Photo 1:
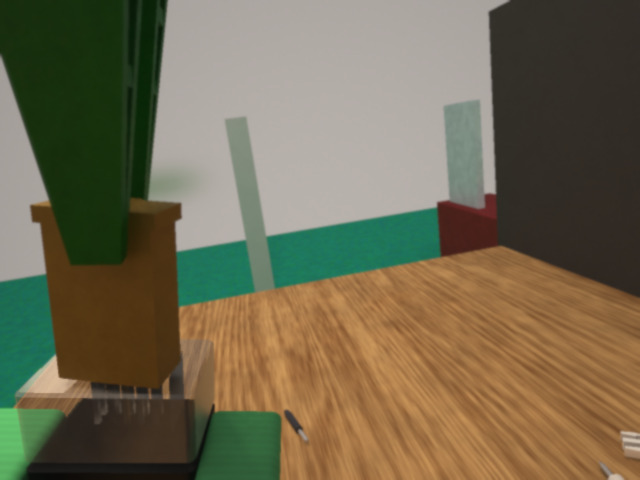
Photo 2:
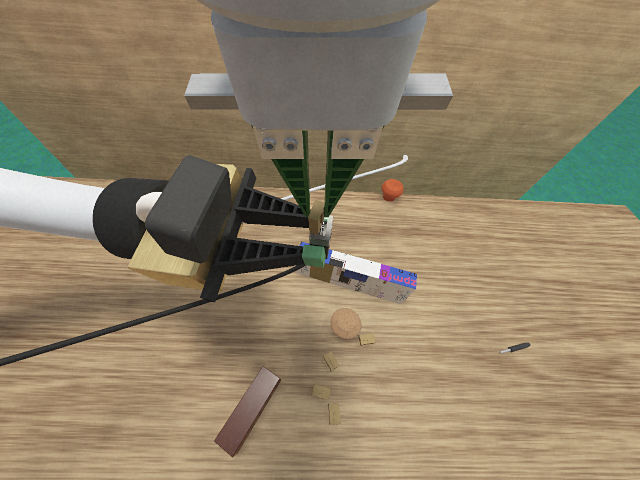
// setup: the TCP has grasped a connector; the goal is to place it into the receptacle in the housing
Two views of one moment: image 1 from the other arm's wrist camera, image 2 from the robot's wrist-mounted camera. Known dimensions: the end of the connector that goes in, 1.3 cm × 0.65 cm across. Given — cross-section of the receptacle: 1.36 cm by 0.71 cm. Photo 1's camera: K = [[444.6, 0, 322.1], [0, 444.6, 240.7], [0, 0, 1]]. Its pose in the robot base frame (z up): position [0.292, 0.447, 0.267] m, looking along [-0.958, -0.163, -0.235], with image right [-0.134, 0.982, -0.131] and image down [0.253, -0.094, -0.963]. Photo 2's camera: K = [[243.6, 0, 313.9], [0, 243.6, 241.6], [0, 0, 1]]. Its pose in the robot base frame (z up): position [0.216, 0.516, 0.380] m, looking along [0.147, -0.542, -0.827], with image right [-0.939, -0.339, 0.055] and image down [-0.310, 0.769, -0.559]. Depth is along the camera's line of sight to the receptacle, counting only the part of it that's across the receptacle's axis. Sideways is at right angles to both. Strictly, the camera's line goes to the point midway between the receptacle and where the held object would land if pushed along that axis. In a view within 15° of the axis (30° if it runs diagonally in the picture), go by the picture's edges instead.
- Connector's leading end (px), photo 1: [122, 371]
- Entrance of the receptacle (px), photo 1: [125, 362]
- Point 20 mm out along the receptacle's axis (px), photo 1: [115, 221]
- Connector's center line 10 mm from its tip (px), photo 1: [117, 299]
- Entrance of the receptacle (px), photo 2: [321, 226]
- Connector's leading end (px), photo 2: [316, 226]
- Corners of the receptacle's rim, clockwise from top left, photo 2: [318, 217], [327, 219], [324, 235], [315, 234]
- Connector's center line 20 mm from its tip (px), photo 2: [316, 211]
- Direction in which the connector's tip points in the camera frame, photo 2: [0.01, 0.41, 0.91]
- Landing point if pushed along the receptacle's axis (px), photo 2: [316, 226]
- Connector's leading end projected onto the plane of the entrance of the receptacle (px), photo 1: [123, 377]
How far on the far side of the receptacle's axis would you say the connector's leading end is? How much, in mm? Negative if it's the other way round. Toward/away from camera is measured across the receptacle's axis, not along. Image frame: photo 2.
-0.4
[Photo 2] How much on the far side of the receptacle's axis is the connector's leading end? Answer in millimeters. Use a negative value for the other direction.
-0.4
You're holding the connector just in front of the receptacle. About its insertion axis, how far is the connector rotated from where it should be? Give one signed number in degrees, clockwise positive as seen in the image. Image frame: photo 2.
+9°
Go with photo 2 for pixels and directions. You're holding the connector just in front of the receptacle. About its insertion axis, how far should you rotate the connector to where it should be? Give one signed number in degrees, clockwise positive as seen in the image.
-9°
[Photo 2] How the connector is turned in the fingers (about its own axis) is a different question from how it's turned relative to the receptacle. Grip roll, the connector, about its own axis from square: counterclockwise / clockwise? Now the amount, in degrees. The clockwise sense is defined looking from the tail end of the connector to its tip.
Clockwise, 18°
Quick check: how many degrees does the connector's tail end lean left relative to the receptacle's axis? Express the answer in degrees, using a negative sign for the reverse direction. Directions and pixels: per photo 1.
0
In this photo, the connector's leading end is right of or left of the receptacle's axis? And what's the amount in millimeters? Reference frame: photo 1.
Left, 0.5 mm
